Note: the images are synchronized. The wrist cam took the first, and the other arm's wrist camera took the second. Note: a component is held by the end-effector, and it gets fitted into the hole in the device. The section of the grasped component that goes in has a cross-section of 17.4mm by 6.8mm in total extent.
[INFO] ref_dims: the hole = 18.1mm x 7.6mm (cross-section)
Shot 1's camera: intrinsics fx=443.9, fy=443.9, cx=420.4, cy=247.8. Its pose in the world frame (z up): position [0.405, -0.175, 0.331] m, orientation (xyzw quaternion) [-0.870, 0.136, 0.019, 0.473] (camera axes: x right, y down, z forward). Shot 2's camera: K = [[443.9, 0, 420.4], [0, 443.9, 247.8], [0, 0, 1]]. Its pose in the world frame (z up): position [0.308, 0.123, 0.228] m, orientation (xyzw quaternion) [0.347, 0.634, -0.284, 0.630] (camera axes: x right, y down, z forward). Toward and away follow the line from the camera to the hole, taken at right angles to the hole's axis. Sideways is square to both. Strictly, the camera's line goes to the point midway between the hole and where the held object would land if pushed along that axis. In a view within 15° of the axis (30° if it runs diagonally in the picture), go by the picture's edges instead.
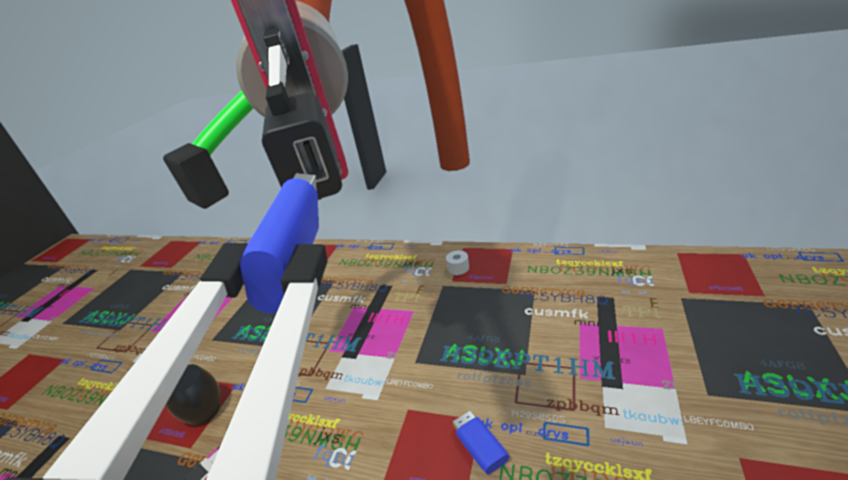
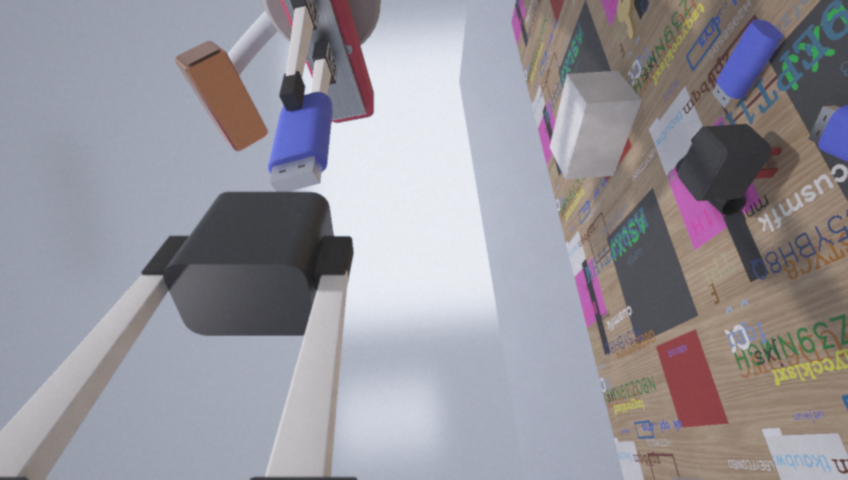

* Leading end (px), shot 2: (295, 183)
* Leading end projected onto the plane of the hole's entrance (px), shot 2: (274, 227)
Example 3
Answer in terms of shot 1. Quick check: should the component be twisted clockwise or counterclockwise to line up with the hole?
counterclockwise
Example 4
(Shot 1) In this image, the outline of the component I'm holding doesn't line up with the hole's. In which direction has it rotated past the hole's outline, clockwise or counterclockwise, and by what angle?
Clockwise, 16°.
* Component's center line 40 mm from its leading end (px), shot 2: (305, 117)
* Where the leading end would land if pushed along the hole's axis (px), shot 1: (305, 161)
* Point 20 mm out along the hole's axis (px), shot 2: (292, 201)
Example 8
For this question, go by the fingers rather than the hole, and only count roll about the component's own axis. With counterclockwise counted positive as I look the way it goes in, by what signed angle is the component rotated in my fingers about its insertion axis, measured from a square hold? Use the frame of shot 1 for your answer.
-5°
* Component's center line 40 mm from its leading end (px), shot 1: (273, 265)
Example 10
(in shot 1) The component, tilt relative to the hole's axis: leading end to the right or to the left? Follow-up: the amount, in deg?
Right, 15°
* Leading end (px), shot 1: (307, 196)
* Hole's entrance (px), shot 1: (311, 160)
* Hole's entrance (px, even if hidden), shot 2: (277, 233)
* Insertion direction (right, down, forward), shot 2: [0.00, 0.60, -0.80]
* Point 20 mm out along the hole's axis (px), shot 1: (313, 183)
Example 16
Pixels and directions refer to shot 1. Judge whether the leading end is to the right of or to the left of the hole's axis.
Left
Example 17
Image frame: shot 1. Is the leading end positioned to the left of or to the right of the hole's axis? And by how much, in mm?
Left, 2.5 mm
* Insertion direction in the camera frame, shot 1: [-0.23, -0.58, 0.78]
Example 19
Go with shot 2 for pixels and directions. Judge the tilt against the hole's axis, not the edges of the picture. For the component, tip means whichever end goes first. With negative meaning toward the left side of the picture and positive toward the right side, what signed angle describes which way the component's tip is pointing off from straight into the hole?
+10°
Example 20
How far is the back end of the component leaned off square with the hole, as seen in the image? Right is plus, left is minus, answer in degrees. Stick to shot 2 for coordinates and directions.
-10°
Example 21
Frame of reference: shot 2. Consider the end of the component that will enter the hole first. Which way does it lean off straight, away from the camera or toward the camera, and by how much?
Away from the camera, 11°
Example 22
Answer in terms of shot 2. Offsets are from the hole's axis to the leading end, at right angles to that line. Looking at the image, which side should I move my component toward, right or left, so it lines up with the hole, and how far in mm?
Right, 1.6 mm
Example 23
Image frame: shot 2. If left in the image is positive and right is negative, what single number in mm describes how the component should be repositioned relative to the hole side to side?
-1.6 mm
